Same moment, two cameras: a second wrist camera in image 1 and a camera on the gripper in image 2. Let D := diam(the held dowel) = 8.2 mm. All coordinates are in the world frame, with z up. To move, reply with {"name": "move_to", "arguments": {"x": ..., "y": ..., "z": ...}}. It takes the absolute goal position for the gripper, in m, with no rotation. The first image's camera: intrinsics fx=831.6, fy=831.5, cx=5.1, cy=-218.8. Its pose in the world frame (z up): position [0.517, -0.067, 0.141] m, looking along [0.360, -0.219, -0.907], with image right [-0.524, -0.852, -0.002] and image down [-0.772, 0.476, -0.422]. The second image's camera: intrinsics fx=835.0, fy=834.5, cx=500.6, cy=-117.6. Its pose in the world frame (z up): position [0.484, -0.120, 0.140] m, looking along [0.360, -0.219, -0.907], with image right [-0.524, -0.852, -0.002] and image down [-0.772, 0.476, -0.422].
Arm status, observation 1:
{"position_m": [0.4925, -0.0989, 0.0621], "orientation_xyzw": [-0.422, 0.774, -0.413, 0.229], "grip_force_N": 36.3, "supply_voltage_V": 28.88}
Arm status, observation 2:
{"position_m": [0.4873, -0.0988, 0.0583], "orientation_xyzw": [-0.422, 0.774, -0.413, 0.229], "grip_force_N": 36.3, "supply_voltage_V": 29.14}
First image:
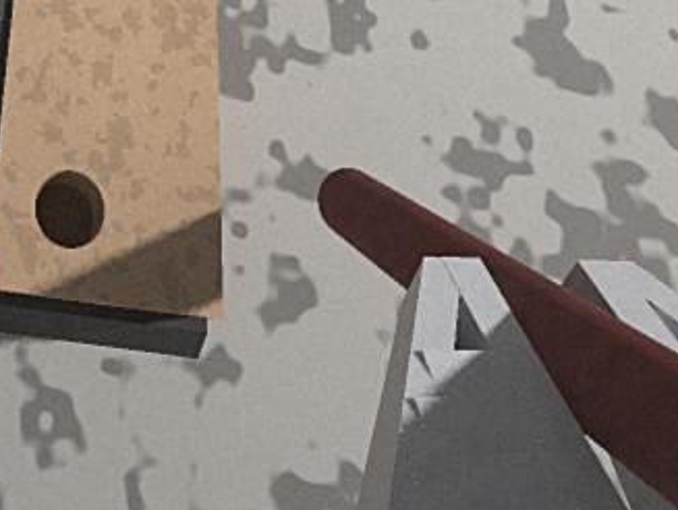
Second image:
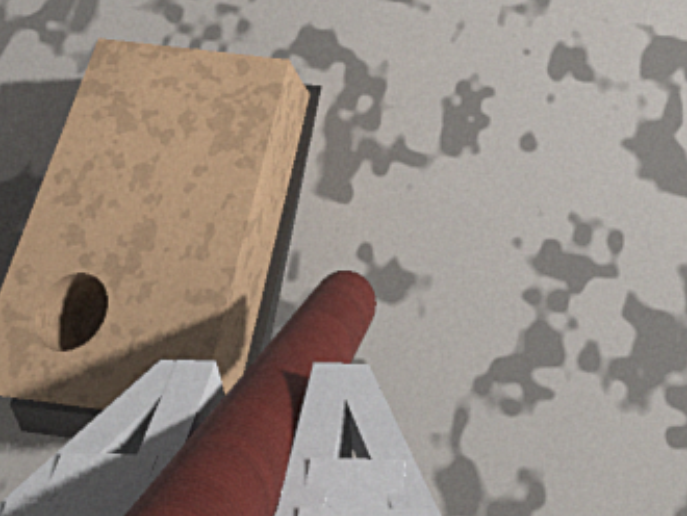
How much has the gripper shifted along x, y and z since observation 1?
[-0.0052, 0.0001, -0.0038]
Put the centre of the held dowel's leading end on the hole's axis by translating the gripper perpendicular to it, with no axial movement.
{"name": "move_to", "arguments": {"x": 0.5051, "y": -0.0687, "z": 0.0589}}
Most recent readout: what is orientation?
[-0.422, 0.774, -0.413, 0.229]
